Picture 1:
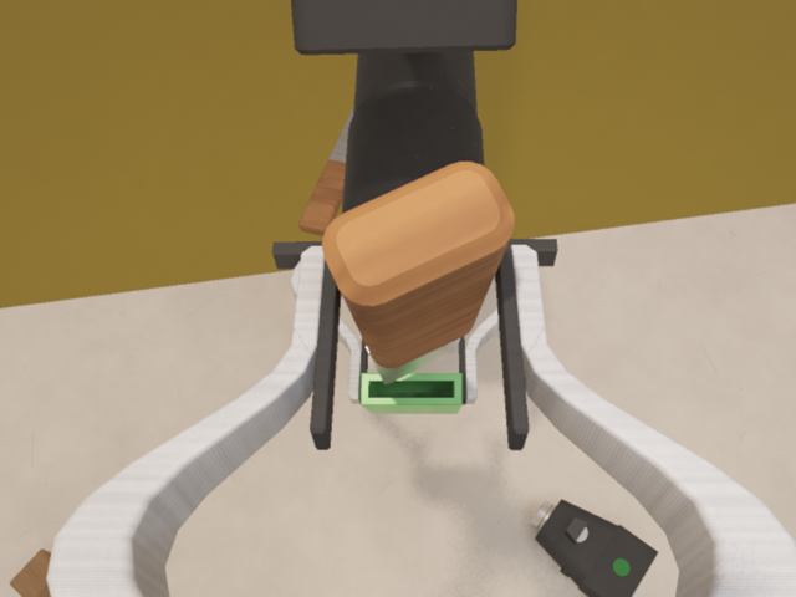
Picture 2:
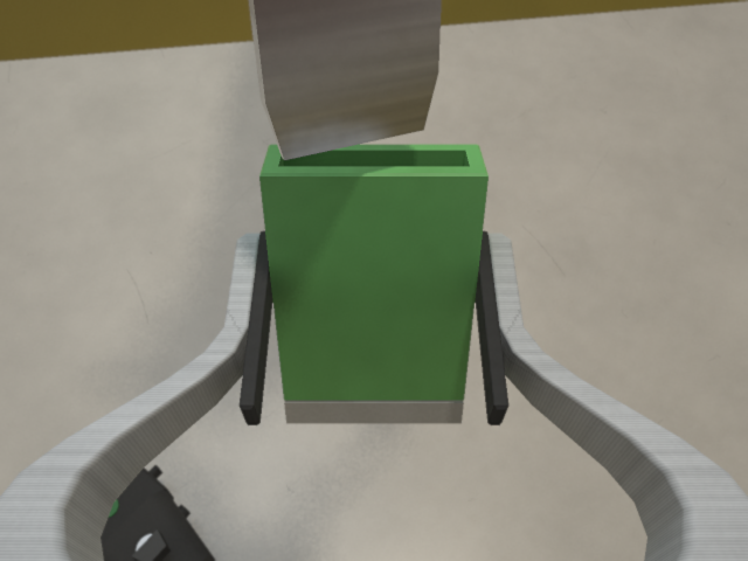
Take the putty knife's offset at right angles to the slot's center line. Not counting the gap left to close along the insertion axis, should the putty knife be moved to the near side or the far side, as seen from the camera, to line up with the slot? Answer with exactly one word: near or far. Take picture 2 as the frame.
far
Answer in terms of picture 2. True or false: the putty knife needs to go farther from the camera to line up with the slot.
True
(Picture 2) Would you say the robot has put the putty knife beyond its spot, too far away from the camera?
No
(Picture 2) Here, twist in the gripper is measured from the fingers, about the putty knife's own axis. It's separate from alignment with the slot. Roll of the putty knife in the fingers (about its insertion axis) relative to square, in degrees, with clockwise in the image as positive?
-25°
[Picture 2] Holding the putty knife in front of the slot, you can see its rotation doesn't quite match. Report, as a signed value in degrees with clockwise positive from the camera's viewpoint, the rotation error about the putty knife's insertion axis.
-25 degrees
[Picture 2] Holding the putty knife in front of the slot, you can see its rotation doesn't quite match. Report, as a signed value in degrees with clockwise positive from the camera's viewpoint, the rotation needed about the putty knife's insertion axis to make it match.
+25 degrees
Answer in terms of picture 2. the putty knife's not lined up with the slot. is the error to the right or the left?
to the left
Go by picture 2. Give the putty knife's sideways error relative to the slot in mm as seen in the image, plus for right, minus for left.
-2.6 mm
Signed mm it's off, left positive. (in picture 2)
2.6 mm
